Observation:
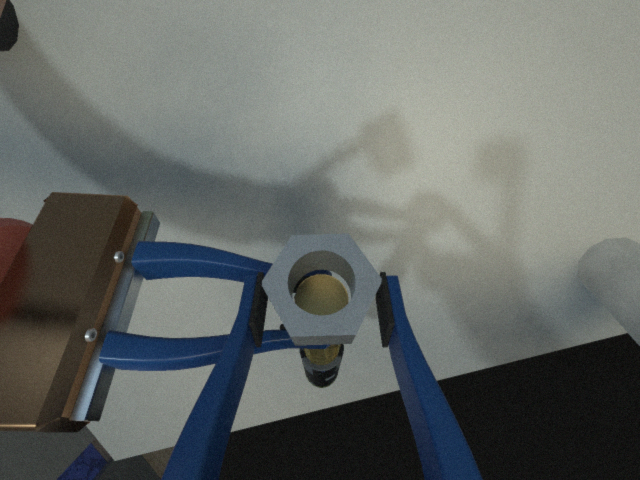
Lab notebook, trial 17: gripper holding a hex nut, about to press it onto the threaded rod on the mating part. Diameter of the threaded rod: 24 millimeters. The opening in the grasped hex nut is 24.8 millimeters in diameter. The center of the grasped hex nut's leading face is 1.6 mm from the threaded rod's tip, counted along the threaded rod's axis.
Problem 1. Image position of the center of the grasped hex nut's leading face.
(321, 297)
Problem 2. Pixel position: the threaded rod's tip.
(321, 298)
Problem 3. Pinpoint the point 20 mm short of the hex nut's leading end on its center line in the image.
(321, 281)
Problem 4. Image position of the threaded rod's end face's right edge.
(347, 298)
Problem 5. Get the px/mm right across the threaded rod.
2.4
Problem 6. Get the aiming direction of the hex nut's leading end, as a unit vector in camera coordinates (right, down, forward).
[0.01, 0.44, 0.90]
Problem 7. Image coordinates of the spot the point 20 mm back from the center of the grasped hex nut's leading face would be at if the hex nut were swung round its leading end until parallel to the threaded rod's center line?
(321, 277)
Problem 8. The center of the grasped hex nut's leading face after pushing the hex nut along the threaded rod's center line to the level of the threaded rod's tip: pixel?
(321, 298)
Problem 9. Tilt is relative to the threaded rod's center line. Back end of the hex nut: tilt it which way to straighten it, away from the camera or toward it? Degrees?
Away from the camera, 4°
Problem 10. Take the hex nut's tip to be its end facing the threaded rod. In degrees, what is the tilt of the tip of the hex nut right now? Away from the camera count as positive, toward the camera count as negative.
+4°
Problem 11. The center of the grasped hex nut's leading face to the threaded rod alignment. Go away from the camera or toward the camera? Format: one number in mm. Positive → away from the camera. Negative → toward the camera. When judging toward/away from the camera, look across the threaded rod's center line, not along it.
0
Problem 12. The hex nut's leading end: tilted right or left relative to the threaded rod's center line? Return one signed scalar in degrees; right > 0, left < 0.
0
